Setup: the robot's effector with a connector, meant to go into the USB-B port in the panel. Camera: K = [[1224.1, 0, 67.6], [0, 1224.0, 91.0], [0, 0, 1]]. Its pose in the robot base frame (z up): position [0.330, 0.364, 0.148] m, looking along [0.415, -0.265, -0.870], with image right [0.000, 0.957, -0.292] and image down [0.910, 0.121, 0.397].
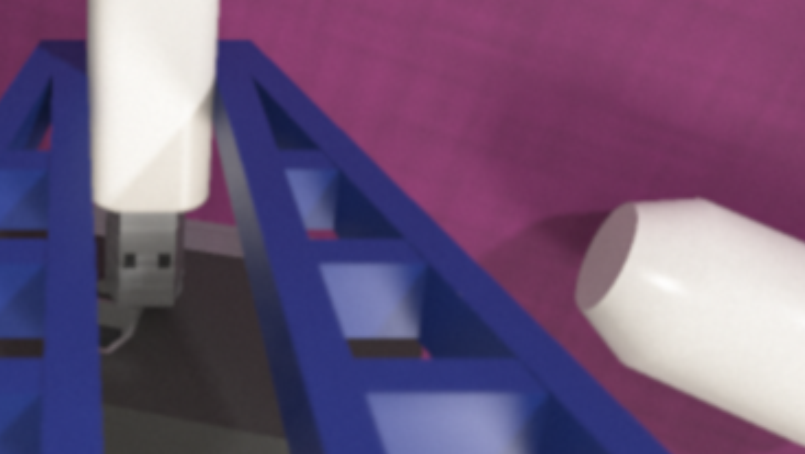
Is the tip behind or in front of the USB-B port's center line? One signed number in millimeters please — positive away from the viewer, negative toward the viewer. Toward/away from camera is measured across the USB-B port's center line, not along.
5.0
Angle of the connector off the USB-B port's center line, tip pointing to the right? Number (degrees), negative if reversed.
0
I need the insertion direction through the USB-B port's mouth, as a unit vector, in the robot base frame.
[1.00, 0.00, 0.00]
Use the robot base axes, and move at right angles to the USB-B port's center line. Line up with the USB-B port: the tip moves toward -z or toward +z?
+z
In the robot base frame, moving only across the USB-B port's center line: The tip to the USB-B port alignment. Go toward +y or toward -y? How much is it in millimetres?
-y, 4.3 mm
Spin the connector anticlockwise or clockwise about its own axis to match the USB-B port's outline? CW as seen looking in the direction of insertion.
clockwise
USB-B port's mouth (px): [88, 322]
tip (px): [143, 287]
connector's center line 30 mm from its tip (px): [151, 24]
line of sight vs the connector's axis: 56 degrees
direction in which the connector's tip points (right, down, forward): [0.00, 0.91, 0.42]
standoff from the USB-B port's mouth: 1.1 mm
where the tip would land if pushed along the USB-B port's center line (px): [143, 296]
